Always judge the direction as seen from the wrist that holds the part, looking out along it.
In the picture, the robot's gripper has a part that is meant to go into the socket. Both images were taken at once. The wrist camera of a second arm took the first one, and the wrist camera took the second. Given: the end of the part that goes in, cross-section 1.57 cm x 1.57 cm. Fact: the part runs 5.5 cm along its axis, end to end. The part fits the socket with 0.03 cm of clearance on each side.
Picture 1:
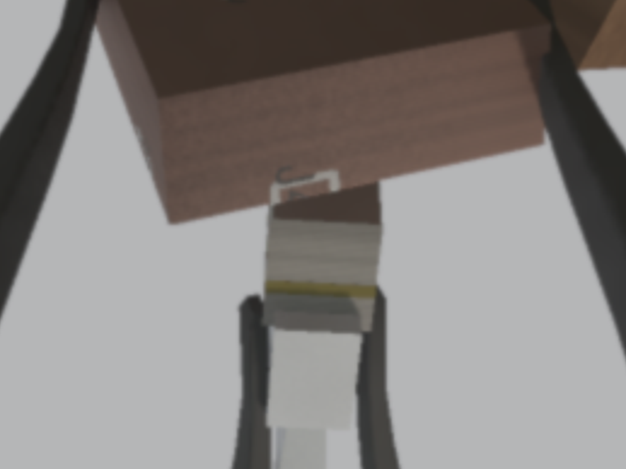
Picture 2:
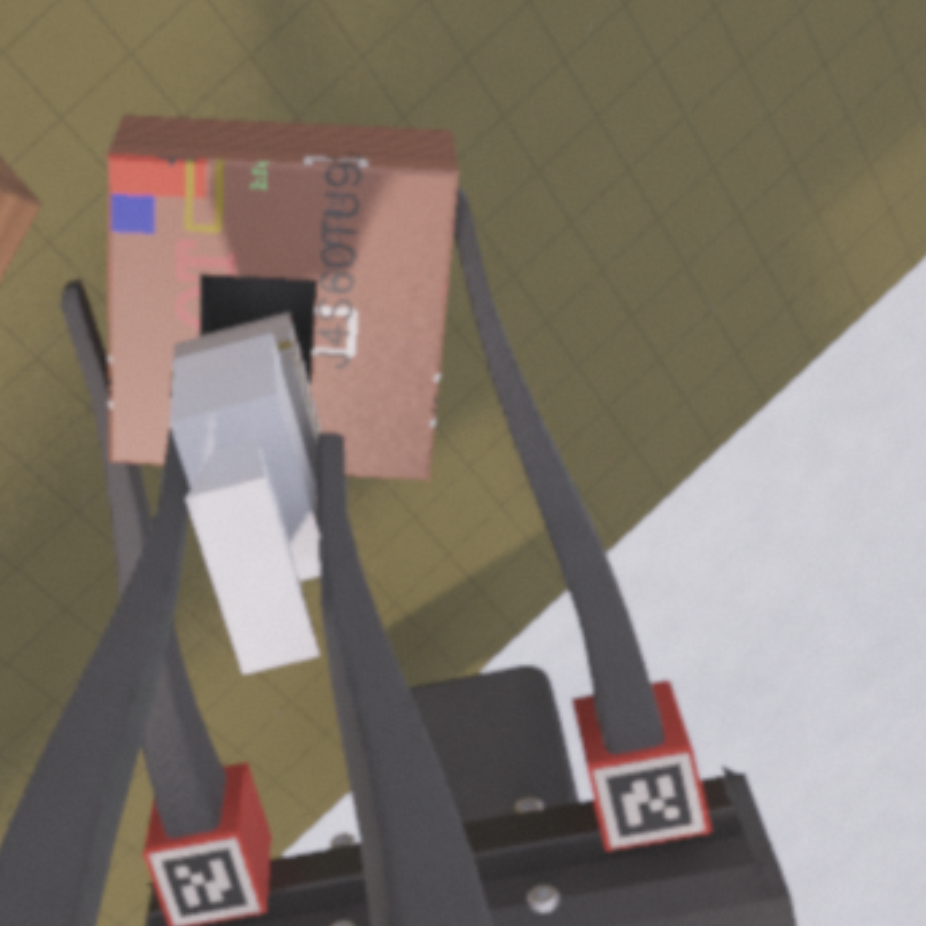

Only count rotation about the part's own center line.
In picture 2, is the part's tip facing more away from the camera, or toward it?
away
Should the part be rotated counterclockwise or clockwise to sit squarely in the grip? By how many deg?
clockwise, 18°
